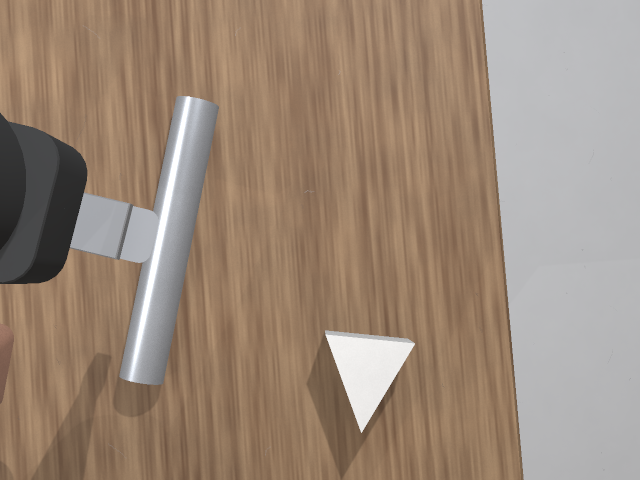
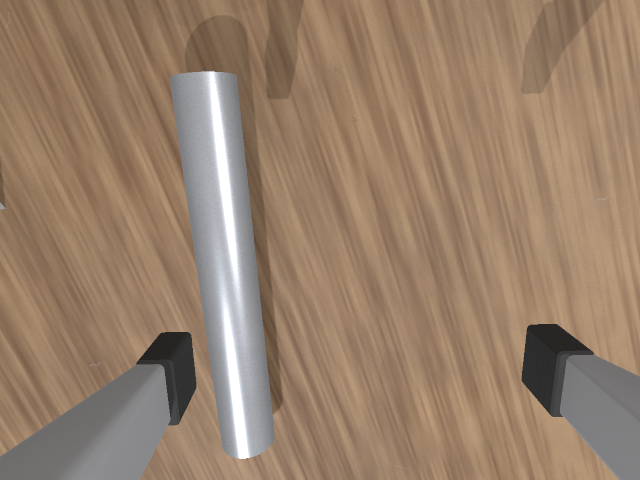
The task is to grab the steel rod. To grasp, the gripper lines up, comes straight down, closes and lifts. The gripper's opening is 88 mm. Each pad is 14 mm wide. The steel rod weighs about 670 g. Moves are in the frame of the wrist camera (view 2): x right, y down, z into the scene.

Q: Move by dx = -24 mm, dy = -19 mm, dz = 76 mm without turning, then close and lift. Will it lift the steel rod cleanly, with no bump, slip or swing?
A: Yes
